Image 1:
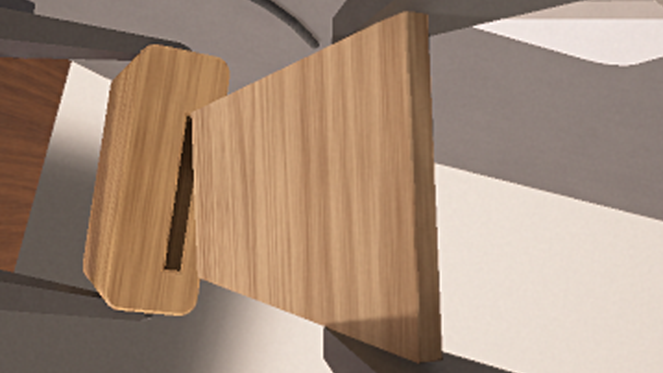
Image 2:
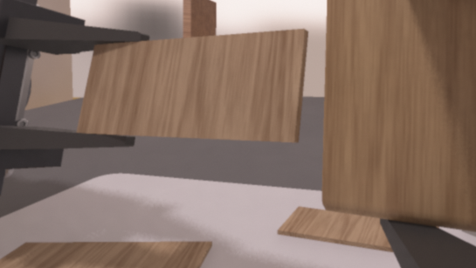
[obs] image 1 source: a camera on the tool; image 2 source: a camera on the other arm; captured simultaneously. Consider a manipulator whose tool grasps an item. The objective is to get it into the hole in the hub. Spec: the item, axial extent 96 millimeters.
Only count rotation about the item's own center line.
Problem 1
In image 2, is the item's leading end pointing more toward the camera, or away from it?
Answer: toward
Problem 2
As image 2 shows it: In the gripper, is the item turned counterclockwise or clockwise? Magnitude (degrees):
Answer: clockwise, 4°
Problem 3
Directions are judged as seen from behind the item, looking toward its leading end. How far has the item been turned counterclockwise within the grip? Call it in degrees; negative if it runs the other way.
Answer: 4
